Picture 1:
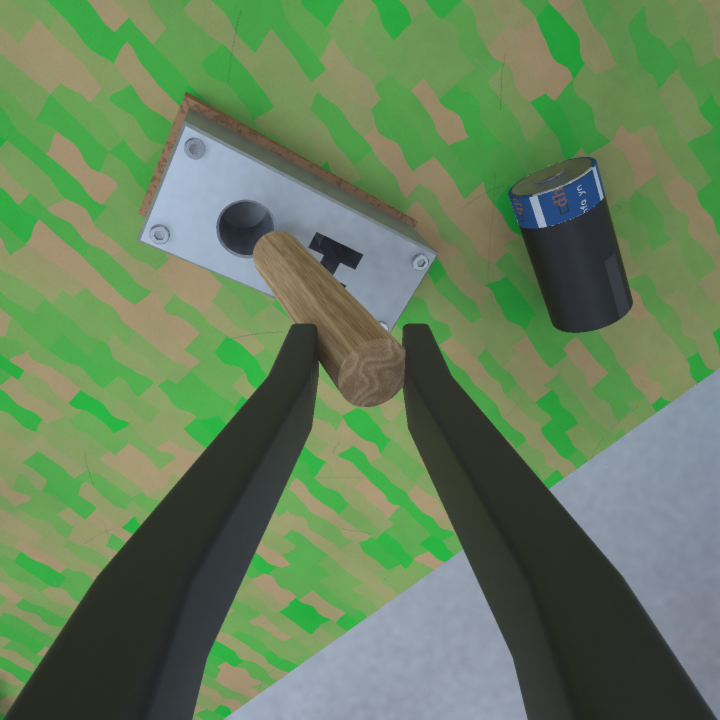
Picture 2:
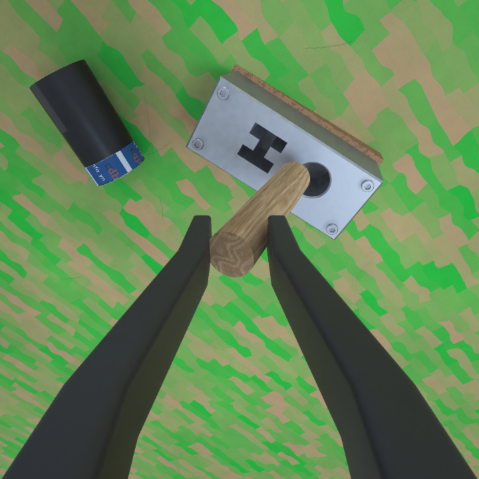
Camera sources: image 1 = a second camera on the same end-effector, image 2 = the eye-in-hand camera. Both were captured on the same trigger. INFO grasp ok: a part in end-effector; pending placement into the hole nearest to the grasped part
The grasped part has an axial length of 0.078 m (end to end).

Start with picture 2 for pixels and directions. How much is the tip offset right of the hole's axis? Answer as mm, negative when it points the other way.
-9
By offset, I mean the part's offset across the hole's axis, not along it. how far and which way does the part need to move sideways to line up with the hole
9 mm right
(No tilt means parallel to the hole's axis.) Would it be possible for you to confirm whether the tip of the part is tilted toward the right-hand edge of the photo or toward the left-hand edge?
It is tilted toward the right-hand edge.
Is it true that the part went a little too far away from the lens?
No
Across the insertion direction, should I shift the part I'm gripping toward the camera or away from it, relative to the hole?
I should shift it away from the camera.
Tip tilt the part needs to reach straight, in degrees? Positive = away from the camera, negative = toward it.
+2°
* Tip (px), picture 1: (277,255)
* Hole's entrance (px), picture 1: (246,229)
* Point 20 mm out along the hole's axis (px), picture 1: (250,249)
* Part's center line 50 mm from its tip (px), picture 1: (329,319)
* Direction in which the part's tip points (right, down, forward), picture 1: [-0.37, -0.45, 0.81]
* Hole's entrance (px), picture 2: (311,180)
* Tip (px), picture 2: (293,177)
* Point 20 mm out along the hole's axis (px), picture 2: (309,194)
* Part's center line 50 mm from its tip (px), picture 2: (259,219)
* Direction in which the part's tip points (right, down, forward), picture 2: [0.37, -0.44, 0.82]
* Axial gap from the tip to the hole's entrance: 13 mm
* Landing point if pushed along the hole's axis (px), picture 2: (296,170)
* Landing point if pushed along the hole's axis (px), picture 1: (274,242)
